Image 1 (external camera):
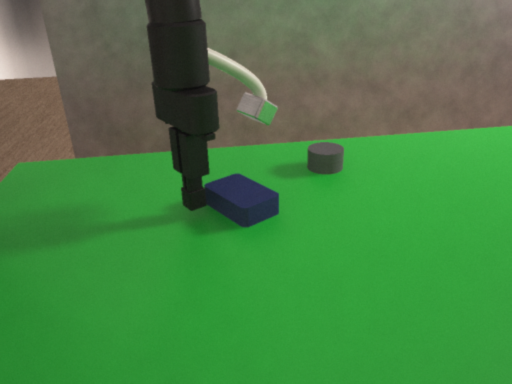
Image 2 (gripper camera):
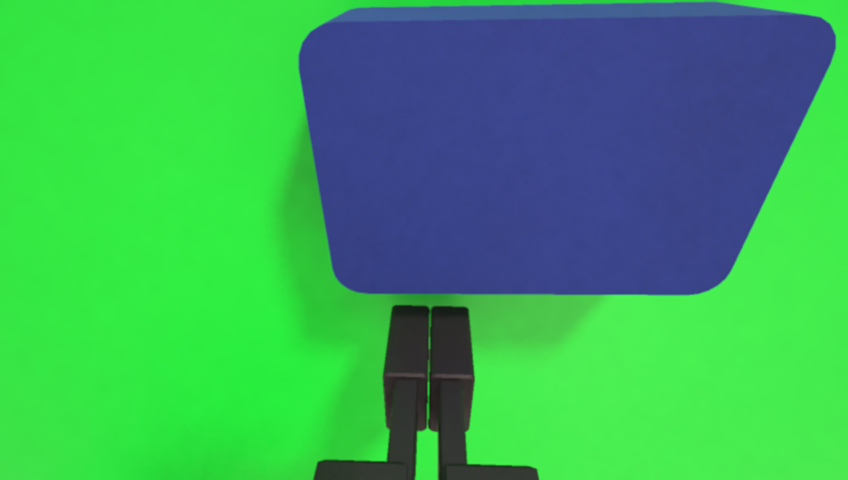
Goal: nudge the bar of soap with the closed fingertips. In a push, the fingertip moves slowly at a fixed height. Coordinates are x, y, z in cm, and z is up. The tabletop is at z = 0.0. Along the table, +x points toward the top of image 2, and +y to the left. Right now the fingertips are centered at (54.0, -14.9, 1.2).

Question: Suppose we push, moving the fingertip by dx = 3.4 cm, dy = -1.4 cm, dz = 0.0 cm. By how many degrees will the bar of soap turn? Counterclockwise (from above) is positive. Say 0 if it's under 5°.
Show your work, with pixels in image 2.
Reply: The push goes from (429, 333) to (495, 219).
In image 2, it goes mostly up.
The center of mass is at (530, 157).
The push's line passes through the center of mass.
Pushing up, through the center of mass, slides it with almost no turn.
Answer: 0
